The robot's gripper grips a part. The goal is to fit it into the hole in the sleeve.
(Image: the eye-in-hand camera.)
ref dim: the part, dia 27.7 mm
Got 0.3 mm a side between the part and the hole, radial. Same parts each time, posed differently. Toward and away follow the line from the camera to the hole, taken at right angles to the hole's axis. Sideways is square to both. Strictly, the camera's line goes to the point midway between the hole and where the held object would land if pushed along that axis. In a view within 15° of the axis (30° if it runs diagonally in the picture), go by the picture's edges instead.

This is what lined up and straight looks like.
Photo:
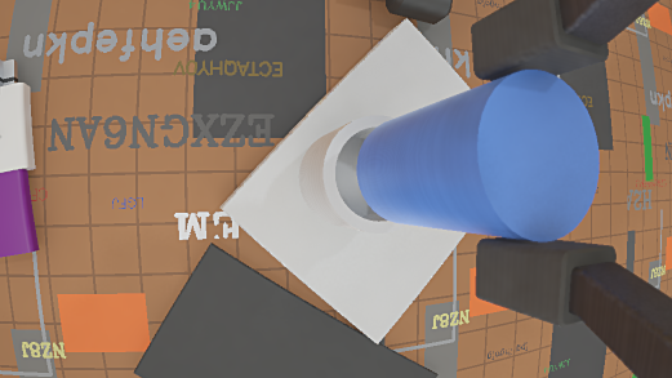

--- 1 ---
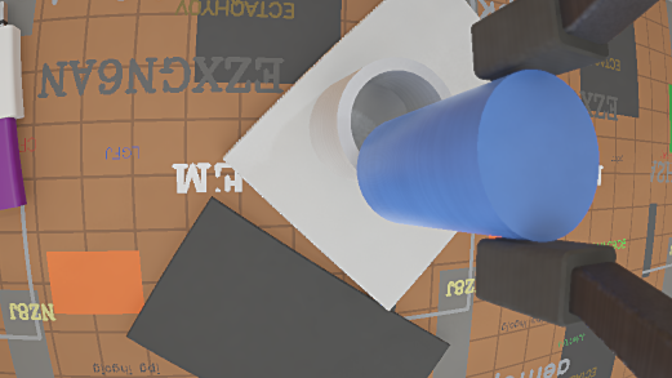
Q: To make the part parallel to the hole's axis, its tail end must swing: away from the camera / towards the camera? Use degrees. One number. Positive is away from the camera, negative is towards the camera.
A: -1
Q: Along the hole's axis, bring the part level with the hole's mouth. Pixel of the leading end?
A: (402, 170)
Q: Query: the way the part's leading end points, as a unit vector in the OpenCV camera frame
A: [-0.31, 0.00, 0.95]

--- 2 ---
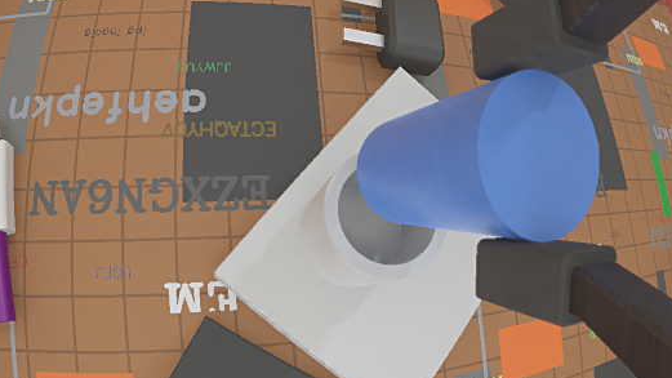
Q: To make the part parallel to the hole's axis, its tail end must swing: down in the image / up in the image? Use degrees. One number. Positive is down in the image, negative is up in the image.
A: -15
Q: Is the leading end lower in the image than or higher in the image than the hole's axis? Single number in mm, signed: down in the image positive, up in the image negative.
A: -9.8
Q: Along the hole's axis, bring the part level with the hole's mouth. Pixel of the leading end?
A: (398, 177)
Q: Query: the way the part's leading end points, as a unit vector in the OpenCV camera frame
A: [-0.31, 0.00, 0.95]

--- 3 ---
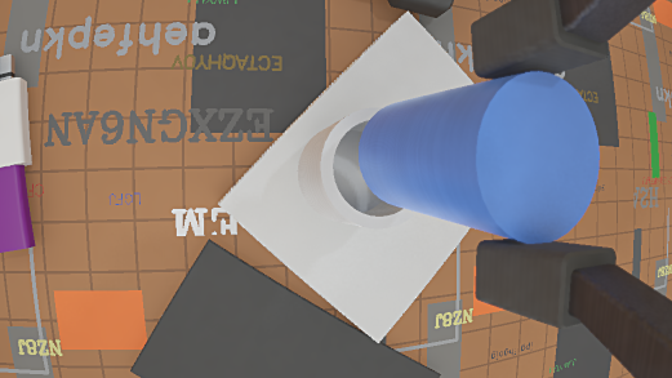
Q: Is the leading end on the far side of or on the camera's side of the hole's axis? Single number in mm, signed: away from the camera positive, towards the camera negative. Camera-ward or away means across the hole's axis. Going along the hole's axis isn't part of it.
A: 2.6
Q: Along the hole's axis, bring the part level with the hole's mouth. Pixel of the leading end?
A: (386, 158)
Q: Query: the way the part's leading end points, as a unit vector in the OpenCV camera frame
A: [-0.30, -0.09, 0.95]

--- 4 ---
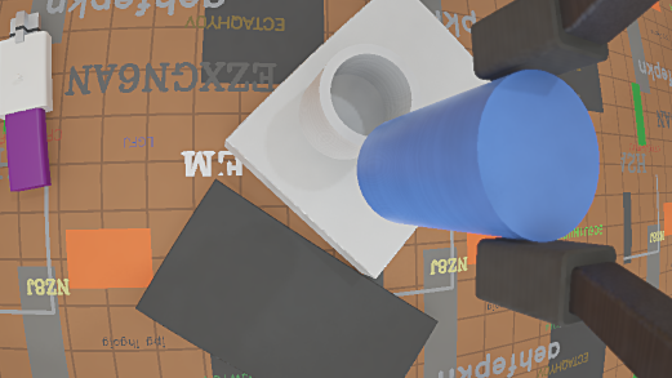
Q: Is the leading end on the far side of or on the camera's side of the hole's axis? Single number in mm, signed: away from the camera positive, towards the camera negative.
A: -12.6
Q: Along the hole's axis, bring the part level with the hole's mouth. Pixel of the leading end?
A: (371, 178)
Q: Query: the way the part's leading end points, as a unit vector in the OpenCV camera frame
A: [-0.31, 0.00, 0.95]

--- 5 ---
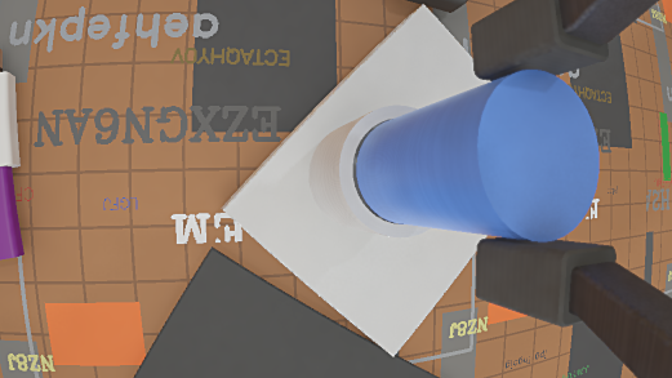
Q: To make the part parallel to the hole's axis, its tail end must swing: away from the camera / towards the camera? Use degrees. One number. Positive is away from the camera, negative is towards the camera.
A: 0
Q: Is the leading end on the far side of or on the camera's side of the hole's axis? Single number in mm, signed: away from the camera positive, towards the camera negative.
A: -0.1
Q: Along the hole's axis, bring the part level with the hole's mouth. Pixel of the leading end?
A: (402, 171)
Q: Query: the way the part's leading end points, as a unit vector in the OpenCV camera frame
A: [-0.31, 0.00, 0.95]

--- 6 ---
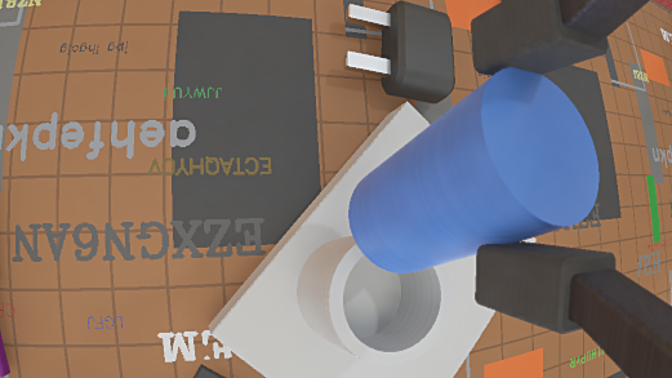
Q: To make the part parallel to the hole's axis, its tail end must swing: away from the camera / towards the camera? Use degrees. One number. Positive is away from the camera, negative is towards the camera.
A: -2
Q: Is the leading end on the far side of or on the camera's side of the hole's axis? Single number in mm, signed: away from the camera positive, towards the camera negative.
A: 0.2
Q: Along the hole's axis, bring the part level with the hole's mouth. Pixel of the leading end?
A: (394, 220)
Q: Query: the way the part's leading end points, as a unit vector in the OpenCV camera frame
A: [-0.37, 0.28, 0.89]

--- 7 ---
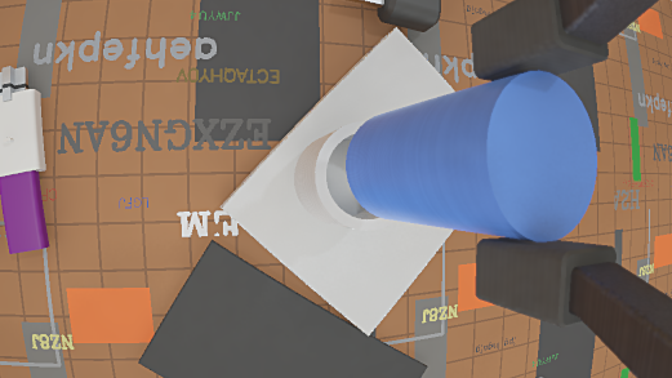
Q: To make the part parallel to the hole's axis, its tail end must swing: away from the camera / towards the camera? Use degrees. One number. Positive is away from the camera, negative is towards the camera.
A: -4
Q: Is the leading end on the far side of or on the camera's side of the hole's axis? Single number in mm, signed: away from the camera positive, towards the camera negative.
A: -3.5
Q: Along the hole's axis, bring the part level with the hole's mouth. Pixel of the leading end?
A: (357, 171)
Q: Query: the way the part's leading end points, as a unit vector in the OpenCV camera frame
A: [-0.39, -0.03, 0.92]
